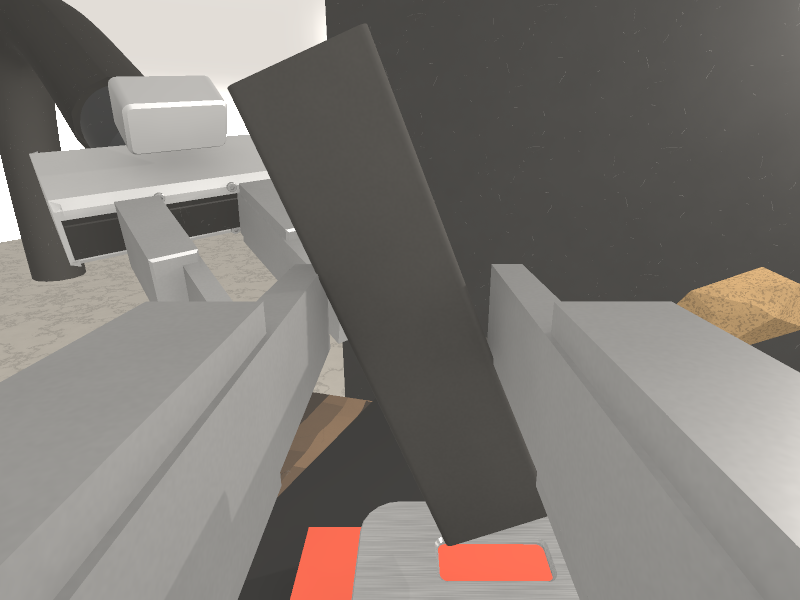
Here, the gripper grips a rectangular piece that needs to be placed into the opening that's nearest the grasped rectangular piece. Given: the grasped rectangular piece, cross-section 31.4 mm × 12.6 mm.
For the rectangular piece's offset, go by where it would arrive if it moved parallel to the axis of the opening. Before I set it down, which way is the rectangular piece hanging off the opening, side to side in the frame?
Left

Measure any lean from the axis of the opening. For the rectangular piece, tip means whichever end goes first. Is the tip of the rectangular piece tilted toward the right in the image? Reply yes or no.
yes

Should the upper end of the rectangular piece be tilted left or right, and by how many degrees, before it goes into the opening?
Right, 21 degrees

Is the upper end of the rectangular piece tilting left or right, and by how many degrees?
Left, 21 degrees

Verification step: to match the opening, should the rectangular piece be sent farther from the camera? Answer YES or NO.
NO

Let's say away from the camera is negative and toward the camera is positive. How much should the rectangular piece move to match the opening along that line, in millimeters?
+3 mm

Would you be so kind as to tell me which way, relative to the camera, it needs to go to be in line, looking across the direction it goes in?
Toward the camera
